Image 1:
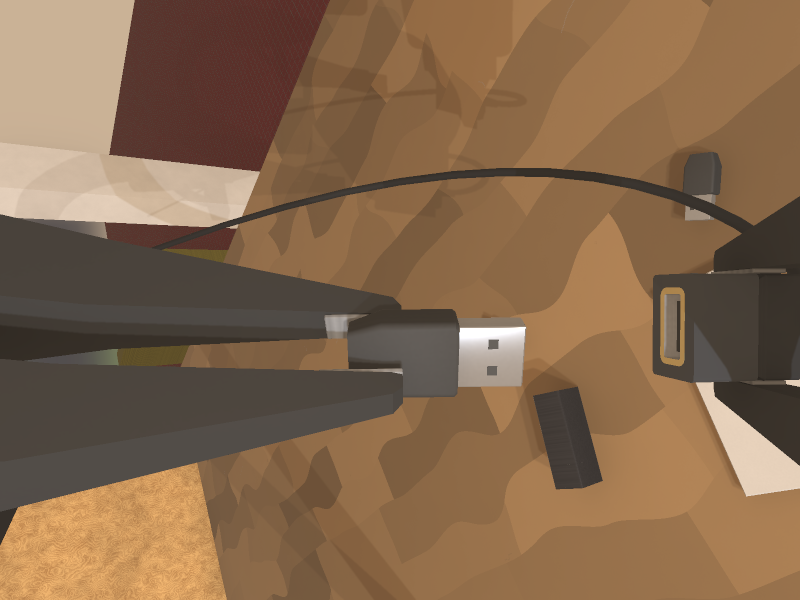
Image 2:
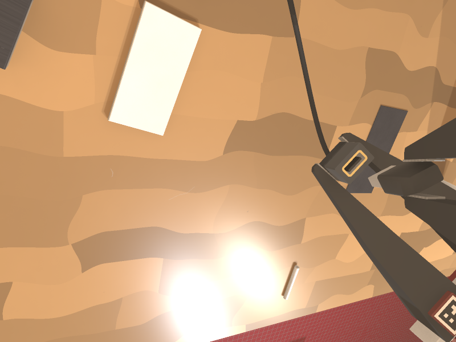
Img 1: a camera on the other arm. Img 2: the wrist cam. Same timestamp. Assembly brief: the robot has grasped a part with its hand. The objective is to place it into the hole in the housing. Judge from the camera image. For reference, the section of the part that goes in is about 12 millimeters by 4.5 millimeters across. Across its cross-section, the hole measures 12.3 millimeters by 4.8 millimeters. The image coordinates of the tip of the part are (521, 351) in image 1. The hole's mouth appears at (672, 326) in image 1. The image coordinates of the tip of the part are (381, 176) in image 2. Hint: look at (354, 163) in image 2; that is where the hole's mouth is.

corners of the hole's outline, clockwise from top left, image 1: (664, 293), (680, 293), (680, 360), (664, 357)
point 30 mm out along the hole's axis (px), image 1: (521, 327)
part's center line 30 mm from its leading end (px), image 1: (357, 353)
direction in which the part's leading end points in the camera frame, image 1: [1.00, -0.01, 0.00]
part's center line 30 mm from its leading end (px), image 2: (423, 178)
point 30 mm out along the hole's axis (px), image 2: (389, 169)
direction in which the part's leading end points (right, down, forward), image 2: [-0.01, -0.01, 1.00]
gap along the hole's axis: 30 mm
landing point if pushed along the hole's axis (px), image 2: (348, 168)
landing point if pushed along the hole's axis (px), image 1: (670, 349)
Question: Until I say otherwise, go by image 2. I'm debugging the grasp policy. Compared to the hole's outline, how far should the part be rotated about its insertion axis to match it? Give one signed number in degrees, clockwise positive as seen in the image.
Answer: -19°
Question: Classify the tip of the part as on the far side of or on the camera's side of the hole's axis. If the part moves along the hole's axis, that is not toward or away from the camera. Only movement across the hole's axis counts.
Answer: camera's side
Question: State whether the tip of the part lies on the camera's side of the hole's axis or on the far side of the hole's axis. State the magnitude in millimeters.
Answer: camera's side, 3 mm
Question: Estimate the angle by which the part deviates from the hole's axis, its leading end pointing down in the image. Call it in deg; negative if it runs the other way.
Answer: 4
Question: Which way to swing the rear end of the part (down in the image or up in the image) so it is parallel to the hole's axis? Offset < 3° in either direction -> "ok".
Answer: down
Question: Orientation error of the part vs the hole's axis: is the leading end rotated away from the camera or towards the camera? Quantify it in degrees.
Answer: away, 8°
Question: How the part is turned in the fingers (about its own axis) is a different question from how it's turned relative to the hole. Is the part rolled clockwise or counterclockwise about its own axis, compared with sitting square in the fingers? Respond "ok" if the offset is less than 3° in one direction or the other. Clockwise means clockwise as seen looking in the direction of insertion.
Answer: counterclockwise
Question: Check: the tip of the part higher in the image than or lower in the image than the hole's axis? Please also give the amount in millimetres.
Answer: lower, 3 mm
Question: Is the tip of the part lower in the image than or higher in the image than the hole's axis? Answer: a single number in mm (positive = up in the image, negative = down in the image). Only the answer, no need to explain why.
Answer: -3
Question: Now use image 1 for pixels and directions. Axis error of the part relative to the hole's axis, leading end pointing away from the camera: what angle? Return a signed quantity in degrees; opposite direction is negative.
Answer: -9
